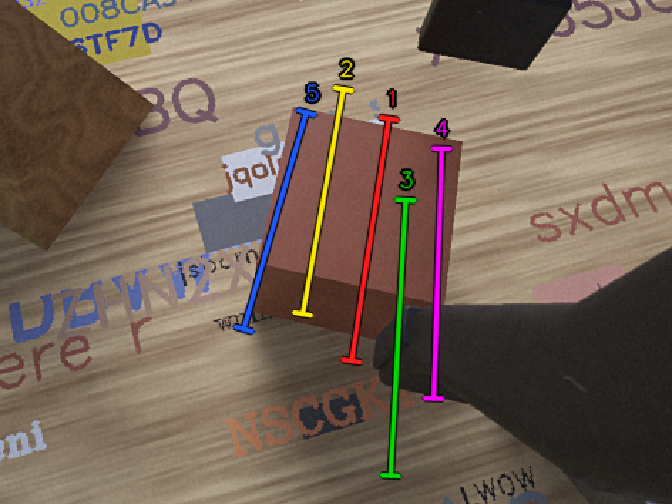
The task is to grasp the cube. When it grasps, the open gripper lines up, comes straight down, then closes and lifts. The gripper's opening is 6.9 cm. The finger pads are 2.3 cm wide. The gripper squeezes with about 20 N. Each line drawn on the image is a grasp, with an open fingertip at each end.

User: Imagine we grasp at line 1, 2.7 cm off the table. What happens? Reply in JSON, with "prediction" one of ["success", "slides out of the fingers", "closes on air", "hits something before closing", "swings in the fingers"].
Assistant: {"prediction": "success"}
